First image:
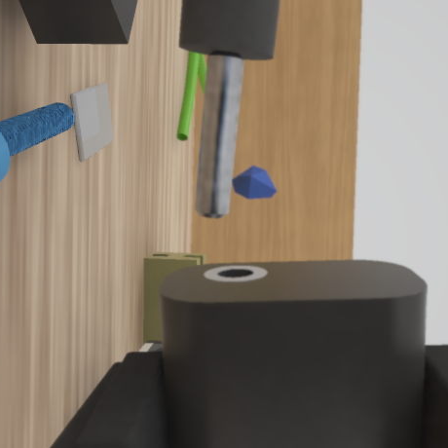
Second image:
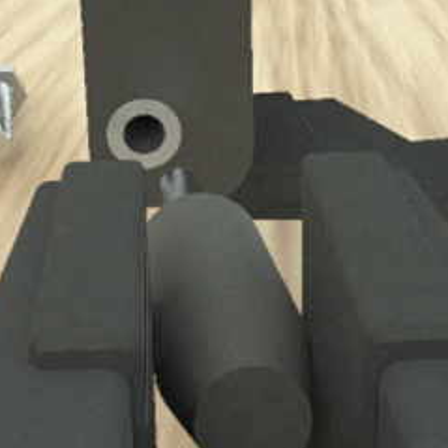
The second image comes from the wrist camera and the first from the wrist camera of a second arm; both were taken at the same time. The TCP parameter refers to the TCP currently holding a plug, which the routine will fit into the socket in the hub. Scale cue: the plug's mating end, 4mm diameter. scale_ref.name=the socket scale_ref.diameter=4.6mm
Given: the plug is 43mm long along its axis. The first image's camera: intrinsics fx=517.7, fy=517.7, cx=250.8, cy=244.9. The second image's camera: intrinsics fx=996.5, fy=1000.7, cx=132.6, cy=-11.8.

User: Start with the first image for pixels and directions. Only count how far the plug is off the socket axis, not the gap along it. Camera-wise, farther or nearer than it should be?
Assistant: Nearer
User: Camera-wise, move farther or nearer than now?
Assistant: Farther
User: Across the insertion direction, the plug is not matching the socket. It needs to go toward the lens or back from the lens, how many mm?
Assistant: Back from the lens, 3 mm.
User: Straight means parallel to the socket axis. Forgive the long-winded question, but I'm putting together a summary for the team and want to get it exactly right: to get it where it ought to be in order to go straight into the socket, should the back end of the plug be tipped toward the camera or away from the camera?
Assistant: Away
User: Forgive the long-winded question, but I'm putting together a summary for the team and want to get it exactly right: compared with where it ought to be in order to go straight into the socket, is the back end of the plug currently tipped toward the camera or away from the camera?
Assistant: Toward
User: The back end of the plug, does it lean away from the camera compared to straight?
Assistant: No
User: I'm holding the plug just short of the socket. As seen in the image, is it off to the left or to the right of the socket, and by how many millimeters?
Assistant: To the left, 3 mm
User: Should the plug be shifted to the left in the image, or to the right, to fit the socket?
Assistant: It should be shifted to the right.
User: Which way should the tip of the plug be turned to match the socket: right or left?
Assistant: Right
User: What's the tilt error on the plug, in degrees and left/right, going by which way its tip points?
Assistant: 8° left
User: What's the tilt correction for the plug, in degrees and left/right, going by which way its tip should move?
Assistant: 8° right
